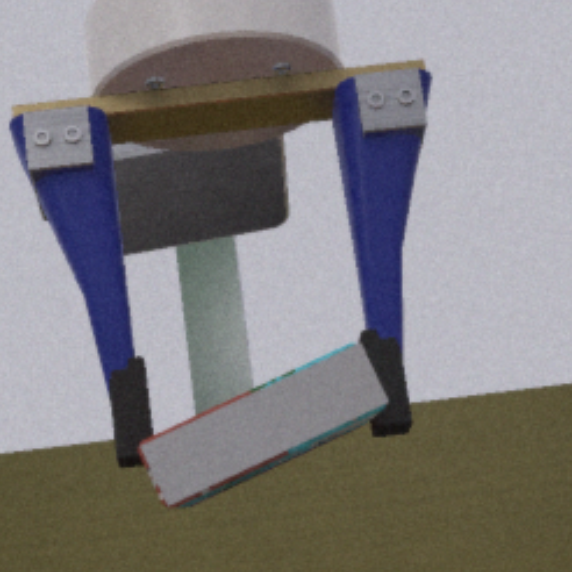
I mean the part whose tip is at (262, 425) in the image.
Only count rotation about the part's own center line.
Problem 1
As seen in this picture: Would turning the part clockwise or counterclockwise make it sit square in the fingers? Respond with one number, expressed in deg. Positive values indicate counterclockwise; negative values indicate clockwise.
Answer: -18.3

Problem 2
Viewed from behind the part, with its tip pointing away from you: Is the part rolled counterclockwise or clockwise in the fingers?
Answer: Clockwise
